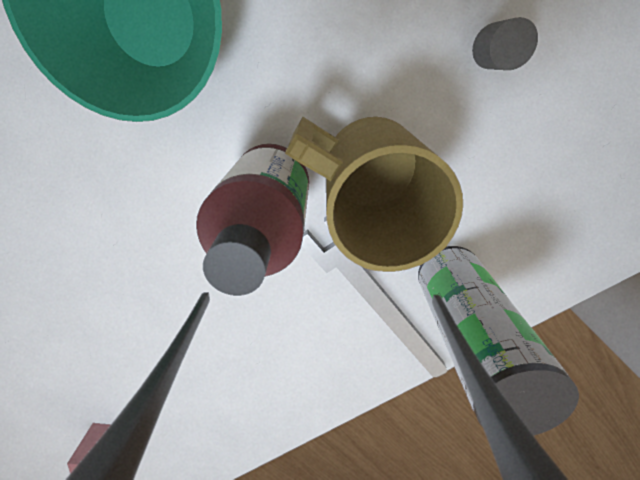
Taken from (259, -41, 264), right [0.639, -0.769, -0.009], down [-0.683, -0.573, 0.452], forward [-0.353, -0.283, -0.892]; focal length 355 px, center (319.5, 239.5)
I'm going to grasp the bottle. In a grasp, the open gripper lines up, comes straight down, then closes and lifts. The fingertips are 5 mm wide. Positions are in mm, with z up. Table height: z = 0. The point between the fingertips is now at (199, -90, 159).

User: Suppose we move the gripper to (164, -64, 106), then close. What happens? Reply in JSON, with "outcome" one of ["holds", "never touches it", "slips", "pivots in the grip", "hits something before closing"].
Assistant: {"outcome": "holds"}

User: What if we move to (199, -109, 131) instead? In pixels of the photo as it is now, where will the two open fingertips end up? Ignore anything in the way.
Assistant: (263, 282) and (444, 284)

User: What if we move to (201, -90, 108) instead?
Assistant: (240, 232) and (405, 234)

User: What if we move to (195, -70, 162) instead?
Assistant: (151, 279) and (386, 282)
